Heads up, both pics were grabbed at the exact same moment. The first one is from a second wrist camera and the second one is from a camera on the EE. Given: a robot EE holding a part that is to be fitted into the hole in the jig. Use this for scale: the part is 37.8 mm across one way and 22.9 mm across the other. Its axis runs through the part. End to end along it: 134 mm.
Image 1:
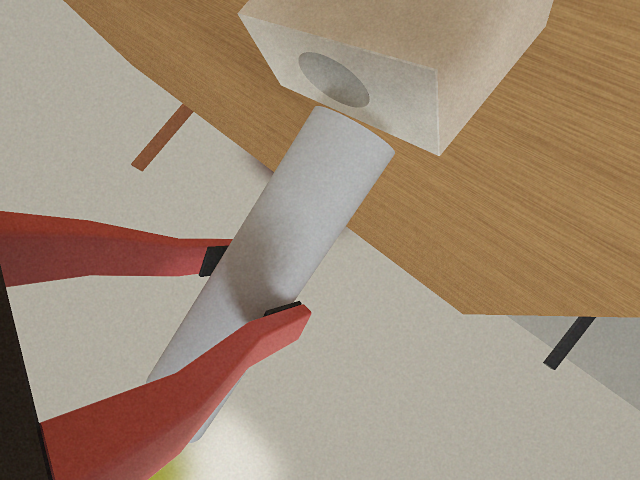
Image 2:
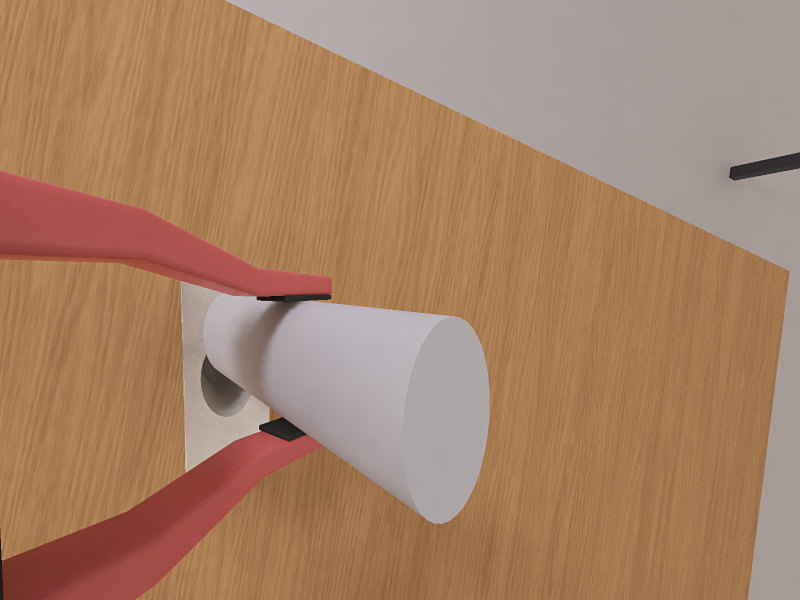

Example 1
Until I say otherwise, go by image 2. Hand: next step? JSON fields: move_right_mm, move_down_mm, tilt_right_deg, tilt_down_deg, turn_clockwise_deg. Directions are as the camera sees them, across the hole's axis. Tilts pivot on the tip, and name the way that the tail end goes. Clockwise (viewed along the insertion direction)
{"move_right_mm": -0.4, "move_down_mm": 23.8, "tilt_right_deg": -12, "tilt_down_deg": 0, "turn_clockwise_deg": 0}
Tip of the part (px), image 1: (352, 130)
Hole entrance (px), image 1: (332, 80)
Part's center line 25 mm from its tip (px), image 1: (314, 188)
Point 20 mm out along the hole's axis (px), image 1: (300, 118)
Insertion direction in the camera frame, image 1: [0.63, -0.77, 0.03]
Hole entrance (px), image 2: (228, 377)
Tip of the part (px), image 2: (230, 333)
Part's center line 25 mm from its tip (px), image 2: (248, 340)
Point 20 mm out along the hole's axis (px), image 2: (231, 387)
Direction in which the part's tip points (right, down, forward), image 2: [-0.62, -0.05, 0.78]
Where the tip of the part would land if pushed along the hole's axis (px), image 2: (228, 329)
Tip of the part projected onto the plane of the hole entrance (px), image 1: (378, 99)
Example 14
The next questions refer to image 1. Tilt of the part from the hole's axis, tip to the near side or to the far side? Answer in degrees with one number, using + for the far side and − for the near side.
-9.0
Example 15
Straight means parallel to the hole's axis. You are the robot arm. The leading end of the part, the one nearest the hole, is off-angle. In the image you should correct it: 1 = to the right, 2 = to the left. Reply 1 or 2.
1
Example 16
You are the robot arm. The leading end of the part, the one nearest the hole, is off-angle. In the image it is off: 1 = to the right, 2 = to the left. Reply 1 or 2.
2
